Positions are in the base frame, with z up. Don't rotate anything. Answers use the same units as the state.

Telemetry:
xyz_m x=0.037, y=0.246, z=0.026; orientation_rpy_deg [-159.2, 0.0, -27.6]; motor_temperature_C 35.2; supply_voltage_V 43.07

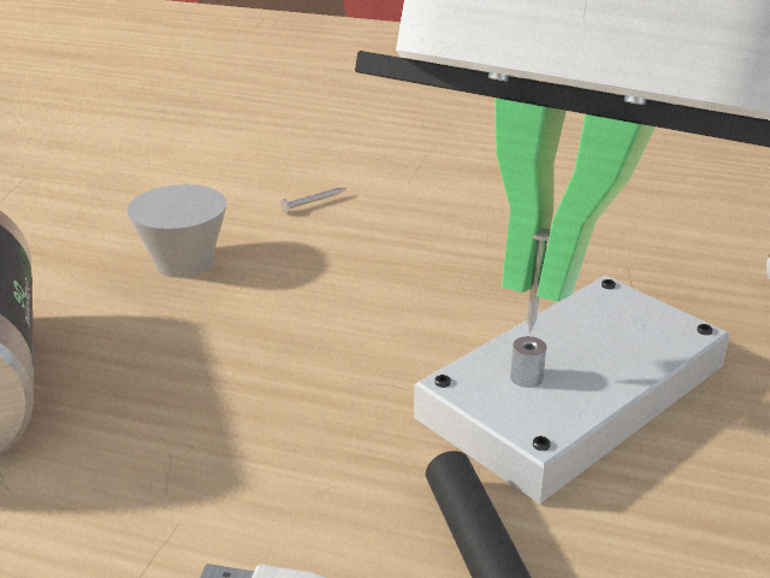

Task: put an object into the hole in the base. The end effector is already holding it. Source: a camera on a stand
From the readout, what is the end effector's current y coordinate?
0.246
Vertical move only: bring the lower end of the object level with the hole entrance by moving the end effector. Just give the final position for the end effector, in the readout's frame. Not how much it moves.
x=0.037, y=0.246, z=0.022
